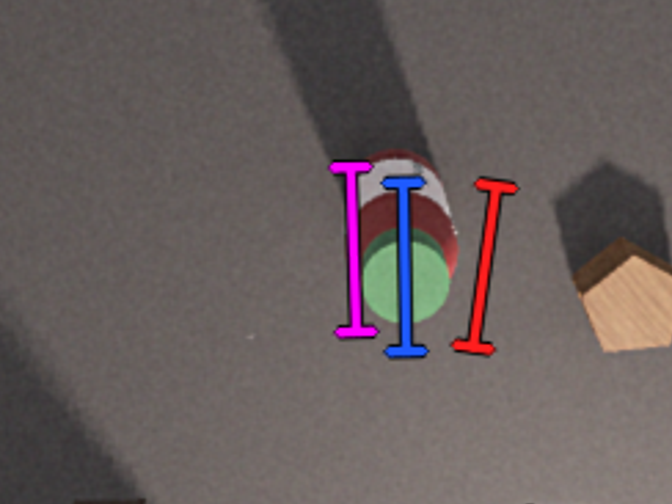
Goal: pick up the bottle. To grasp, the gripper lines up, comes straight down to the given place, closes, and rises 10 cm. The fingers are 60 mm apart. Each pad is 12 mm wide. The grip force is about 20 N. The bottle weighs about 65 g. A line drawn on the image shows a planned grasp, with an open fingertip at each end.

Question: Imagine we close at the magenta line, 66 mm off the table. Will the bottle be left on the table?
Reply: Yes
